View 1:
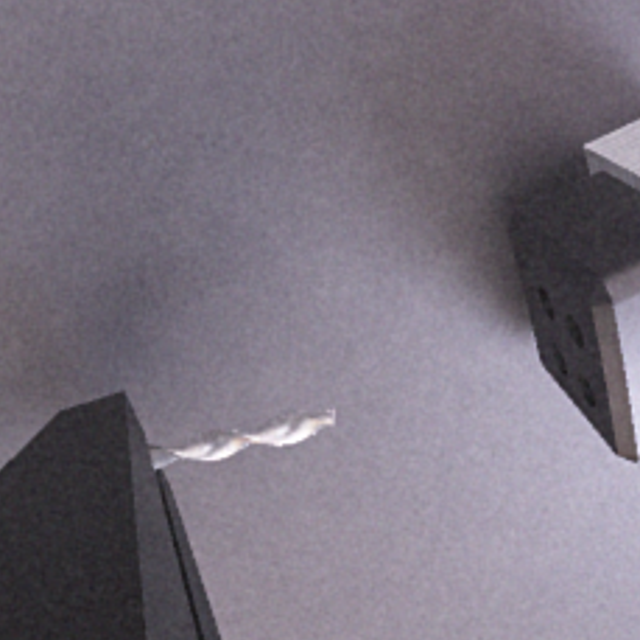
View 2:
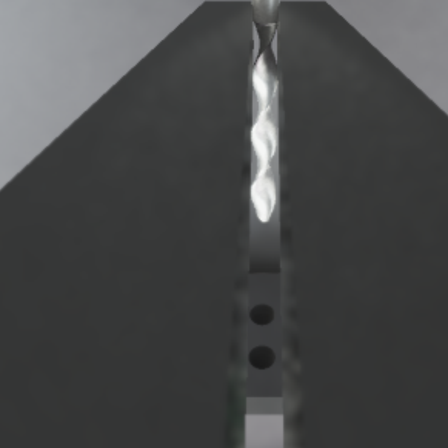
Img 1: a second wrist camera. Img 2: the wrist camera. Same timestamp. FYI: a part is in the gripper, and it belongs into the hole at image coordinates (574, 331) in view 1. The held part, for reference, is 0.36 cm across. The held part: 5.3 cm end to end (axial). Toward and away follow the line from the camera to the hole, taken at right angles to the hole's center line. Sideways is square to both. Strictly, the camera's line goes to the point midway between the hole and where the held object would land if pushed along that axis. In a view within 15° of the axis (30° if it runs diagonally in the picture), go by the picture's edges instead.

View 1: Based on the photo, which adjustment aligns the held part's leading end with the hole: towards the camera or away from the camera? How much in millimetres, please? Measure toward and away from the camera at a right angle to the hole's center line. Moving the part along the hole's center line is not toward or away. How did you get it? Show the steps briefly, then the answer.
View 1: leading end at (333, 416), hole at (574, 331)
View 2: leading end at (262, 215), hole at (261, 357)
Let g be the gap along the axis, d the offset away from view 1's camera, and s the offset downward in view 1
s ≈ -1.9 mm
In view 1 it looks 27.7 mm out along the axis: 0.96 g + 0.27 d = 27.7
In view 2 it looks 0.2 mm across the axis (right is positive): -0.54 d - 0.84 s = 0.2
Solving: g = 28.1 mm, d = 2.6 mm
=> 2.6 mm towards
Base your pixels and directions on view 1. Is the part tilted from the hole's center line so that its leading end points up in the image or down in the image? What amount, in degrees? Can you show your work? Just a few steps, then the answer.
Leading end at (333, 416)
20 mm back along its center line: (167, 453)
If it were straight, that would be at (164, 476)
The difference has a component of 21.2 px up in the image
At about 8.57 px/mm, that's 21.2 / 8.57 = 2.5 mm
Its tail end leans asin(2.5 / 20) = 7° that way, so its leading end points down in the image
=> 7° down
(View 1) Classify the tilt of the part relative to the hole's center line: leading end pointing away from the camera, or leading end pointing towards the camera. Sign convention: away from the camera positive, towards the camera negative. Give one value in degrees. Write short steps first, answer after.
If it were straight, the part would be seen about 91° from end-on
It's seen about 100° from end-on
Its tail end leans 100 - 91 = 9° away from the camera, so its leading end points towards the camera
=> -9
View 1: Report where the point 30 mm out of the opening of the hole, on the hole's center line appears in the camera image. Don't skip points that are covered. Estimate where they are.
(321, 439)
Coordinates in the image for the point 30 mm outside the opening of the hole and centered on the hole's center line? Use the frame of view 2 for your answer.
(261, 221)
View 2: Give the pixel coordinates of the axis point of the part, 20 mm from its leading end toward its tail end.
(264, 85)
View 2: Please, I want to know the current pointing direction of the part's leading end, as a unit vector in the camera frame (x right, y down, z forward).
[-0.02, 0.94, 0.34]
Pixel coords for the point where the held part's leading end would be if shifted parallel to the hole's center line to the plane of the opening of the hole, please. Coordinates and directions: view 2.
(263, 340)
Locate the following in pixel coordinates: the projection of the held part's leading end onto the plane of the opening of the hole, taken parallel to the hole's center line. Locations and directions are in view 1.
(563, 318)
